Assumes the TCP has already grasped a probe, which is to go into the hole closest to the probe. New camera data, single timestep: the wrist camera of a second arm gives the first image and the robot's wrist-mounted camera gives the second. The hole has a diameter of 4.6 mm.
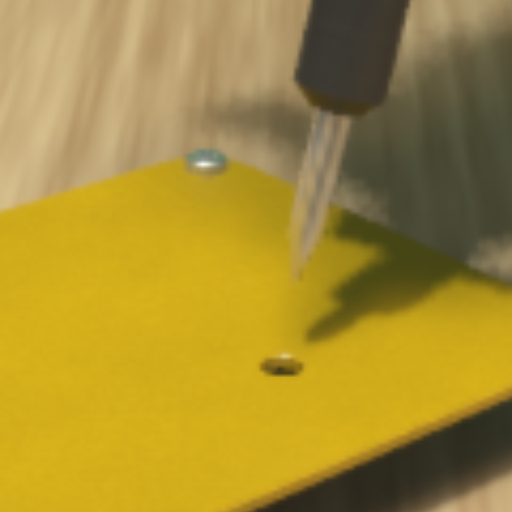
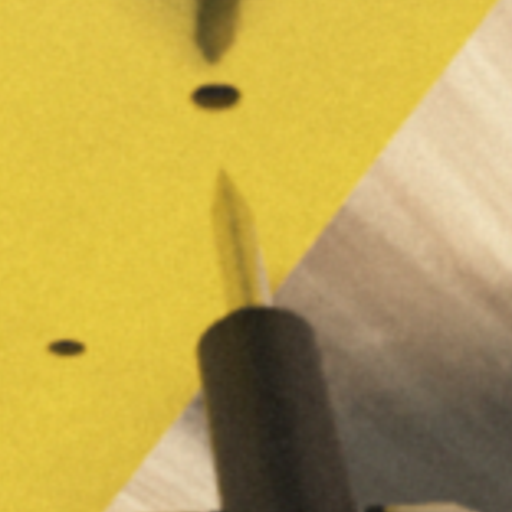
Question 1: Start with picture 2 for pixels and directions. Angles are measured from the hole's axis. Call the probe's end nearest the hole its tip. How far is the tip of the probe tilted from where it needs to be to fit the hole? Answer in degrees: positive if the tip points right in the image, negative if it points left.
-5°
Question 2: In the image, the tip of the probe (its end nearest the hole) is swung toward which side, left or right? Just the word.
left
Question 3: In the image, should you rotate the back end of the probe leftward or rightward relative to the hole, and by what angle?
Leftward, 5°
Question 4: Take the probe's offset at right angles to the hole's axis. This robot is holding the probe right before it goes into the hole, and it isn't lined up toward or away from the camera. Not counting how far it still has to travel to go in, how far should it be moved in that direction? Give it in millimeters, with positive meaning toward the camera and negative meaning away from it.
-2 mm
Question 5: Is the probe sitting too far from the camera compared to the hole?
No
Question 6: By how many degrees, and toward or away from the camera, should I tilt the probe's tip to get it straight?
15 degrees, toward the camera.
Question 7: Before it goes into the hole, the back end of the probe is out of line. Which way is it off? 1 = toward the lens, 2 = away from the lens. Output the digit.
1
